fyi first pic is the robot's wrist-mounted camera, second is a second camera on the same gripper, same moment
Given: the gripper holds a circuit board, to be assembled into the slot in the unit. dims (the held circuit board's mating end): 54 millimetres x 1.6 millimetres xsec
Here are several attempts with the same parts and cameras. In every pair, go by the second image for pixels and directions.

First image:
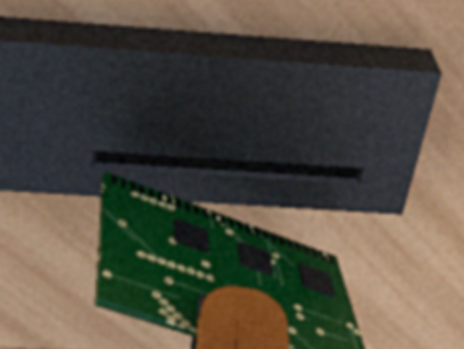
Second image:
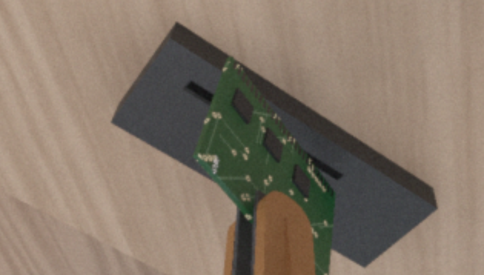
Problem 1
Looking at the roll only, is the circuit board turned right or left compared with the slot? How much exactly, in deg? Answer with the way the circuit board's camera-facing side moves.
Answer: Right, 20.9 degrees
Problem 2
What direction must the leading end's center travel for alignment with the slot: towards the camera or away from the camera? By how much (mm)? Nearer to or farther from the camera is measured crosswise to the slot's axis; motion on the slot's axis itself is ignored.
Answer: Away, 7 mm
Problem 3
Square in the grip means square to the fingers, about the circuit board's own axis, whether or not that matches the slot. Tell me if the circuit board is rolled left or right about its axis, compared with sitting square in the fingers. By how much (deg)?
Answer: Right, 14.9 degrees
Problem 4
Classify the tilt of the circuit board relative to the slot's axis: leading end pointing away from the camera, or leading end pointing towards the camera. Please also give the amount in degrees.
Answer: Towards, 2.2 degrees
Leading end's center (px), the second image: (285, 129)
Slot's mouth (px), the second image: (267, 134)
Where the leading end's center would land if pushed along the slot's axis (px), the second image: (285, 116)
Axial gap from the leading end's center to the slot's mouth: 6 mm

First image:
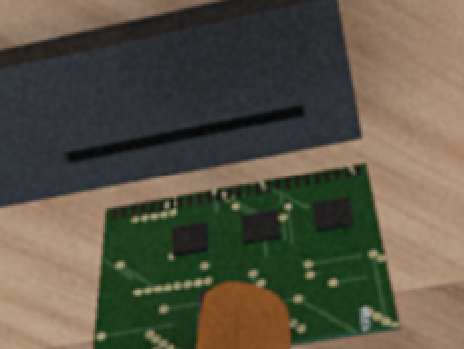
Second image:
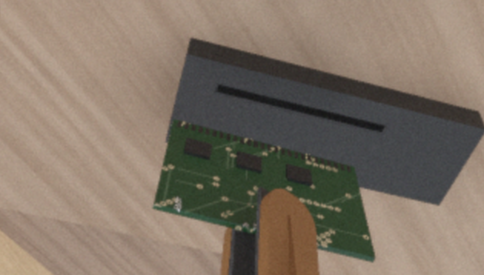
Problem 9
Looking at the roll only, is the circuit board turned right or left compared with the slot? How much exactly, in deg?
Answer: Right, 1.3 degrees
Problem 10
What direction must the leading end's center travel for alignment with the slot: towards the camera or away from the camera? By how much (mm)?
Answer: Away, 4 mm
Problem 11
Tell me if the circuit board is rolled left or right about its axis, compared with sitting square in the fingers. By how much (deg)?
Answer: Left, 24.5 degrees
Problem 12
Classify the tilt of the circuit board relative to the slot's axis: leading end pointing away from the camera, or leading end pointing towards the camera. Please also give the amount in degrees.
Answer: Away, 7.7 degrees
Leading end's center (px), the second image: (265, 145)
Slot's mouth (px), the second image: (302, 110)
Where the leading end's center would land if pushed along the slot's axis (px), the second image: (266, 100)
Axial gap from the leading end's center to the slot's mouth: 23 mm
